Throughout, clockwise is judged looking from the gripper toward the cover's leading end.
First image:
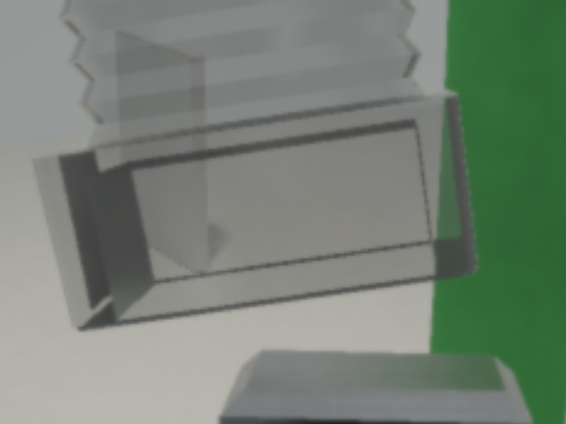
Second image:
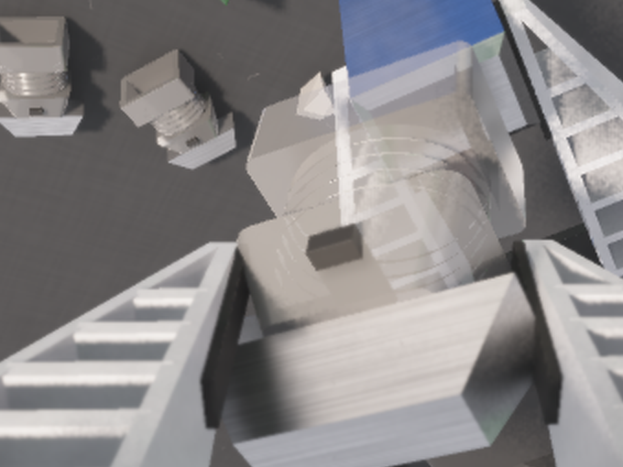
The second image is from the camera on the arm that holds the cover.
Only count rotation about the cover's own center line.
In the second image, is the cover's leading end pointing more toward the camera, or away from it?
Away
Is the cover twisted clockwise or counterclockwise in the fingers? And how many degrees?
Counterclockwise, 23°
